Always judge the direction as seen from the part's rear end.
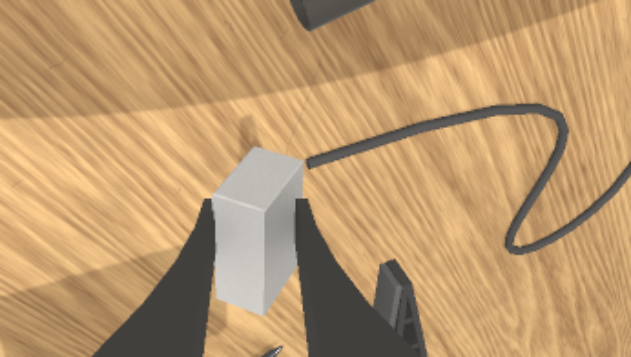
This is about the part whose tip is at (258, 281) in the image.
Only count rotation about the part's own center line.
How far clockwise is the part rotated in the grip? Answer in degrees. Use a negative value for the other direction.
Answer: 27
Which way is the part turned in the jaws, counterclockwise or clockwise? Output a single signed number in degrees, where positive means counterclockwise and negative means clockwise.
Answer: -27
